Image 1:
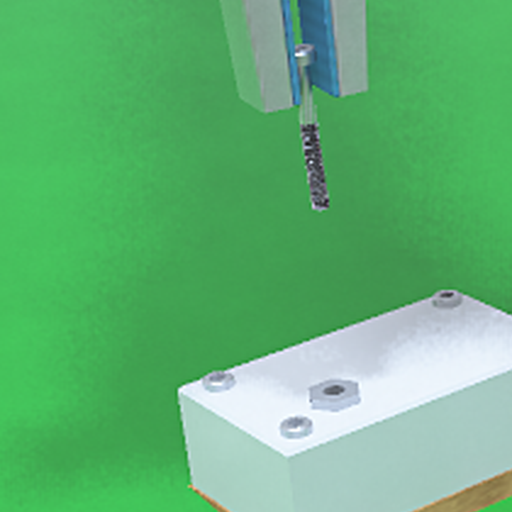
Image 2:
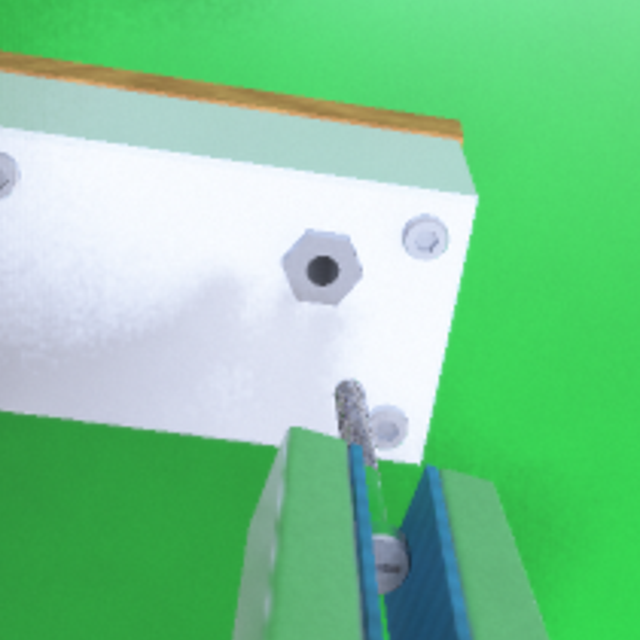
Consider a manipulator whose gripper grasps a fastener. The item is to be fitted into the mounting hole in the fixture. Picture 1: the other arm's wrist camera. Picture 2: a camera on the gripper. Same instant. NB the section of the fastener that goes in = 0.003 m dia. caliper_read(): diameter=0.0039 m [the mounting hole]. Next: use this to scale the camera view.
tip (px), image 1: (321, 207)
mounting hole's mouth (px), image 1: (334, 390)
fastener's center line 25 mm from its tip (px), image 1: (299, 59)
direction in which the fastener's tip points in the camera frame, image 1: [0.10, 0.89, 0.45]
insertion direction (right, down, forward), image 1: [0.07, 0.89, 0.44]
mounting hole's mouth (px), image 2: (322, 270)
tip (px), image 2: (349, 391)
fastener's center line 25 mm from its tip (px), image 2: (374, 553)
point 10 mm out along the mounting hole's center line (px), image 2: (325, 309)
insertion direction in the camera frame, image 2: [-0.05, -0.30, 0.95]
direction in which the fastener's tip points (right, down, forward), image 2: [-0.08, -0.31, 0.95]
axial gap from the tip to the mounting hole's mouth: 34.8 mm
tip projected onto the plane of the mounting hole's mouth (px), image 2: (334, 241)
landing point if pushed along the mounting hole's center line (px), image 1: (343, 398)
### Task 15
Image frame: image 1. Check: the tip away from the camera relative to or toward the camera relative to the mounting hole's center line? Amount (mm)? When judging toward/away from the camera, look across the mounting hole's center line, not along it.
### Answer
toward, 3.8 mm
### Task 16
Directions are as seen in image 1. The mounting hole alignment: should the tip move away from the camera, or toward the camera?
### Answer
away
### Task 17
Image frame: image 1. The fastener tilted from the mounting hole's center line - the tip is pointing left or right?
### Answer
right
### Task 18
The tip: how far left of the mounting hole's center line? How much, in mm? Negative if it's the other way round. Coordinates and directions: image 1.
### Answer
-1.4
